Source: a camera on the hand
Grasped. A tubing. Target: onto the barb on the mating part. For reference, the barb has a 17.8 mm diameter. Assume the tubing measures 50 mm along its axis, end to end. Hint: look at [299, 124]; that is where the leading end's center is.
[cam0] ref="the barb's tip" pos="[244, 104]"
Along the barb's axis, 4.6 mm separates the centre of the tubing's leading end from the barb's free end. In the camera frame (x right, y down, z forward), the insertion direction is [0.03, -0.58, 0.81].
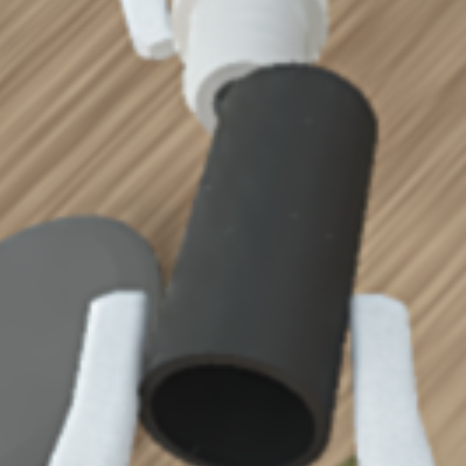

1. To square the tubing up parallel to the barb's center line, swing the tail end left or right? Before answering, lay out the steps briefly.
Leading end at [299, 124]
30 mm back along its center line: [262, 285]
If it were straight, that would be at [300, 266]
The difference has a component of 37.0 px left
At about 8.53 px/mm, that's 37.0 / 8.53 = 4.3 mm
Its tail end leans asin(4.3 / 30) = 8° that way, so its leading end points right
So: right
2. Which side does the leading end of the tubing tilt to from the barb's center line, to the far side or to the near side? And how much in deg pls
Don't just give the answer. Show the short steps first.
If it were straight, the tubing would be seen about 33° from end-on
It's seen about 40° from end-on
Its tail end leans 40 - 33 = 7° to the far side, so its leading end points to the near side
So: 7° to the near side
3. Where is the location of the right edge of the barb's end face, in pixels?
[295, 106]
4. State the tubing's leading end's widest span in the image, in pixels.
159
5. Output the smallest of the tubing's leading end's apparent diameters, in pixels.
121
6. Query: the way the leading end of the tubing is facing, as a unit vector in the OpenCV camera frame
[0.18, -0.66, 0.73]
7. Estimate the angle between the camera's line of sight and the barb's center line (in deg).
33
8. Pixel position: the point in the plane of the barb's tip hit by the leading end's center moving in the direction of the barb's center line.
[299, 106]
